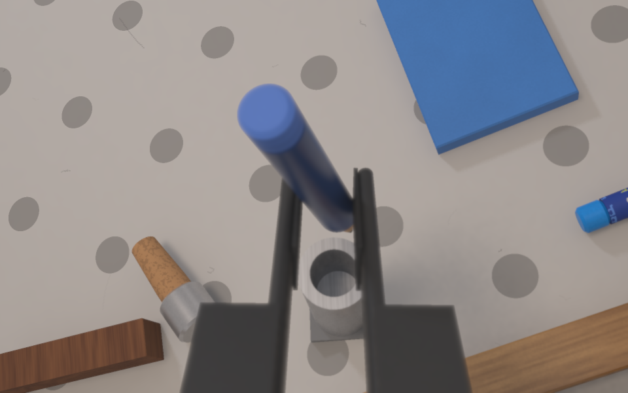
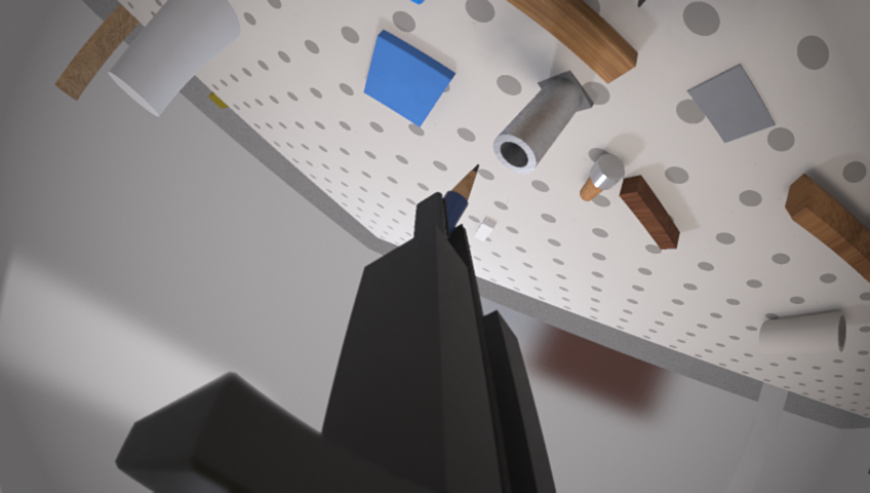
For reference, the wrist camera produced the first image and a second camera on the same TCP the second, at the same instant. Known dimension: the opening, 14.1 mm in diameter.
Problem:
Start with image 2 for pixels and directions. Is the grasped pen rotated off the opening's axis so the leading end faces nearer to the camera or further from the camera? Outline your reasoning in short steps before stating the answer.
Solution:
If it were straight, the grasped pen would be seen about 56° from end-on
It's seen about 58° from end-on
Its tail end leans 58 - 56 = 2° further from the camera, so its leading end points nearer to the camera
Final answer: Nearer
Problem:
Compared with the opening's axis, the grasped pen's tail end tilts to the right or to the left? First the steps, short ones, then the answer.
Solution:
Leading end at [478, 164]
20 mm back along its center line: [456, 200]
If it were straight, that would be at [450, 195]
The difference has a component of 7.2 px to the right
At about 2.5 px/mm, that's 7.2 / 2.5 = 2.9 mm
Its tail end leans asin(2.9 / 20) = 8° that way, so its leading end points to the left
Final answer: Right
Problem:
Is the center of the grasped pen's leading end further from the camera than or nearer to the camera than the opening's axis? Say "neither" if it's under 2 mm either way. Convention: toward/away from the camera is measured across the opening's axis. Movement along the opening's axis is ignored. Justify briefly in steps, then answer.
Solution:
Image 2: leading end at [478, 164], opening at [513, 154]
Image 1: leading end at [350, 231], opening at [333, 272]
Let g be the gap along the axis, d the offset away from image 2's camera, and s the offset to the right in image 2
s ≈ -8.6 mm
In image 2 it looks 13.0 mm out along the axis: 0.77 g + 0.64 d + 0.02 s = 13.0
In image 1 it looks 10.3 mm out along the axis: 0.22 g + 0.95 d - 0.23 s = 10.3
Solving: g = 12.2 mm, d = 5.9 mm
Final answer: Further
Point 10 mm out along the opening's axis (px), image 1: [332, 265]
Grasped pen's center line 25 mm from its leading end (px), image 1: [333, 206]
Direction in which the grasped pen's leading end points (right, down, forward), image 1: [0.22, 0.29, 0.93]
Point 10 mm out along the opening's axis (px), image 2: [502, 168]
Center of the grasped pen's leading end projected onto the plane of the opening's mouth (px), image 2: [493, 148]
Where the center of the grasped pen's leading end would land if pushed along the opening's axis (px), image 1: [351, 242]
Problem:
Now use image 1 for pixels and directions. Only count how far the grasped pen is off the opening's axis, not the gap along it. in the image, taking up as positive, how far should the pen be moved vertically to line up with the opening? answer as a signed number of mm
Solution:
-9.0 mm
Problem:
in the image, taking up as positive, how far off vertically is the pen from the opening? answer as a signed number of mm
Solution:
+9.0 mm
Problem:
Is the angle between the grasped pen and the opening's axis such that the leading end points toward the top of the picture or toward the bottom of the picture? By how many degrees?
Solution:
Up, 1°
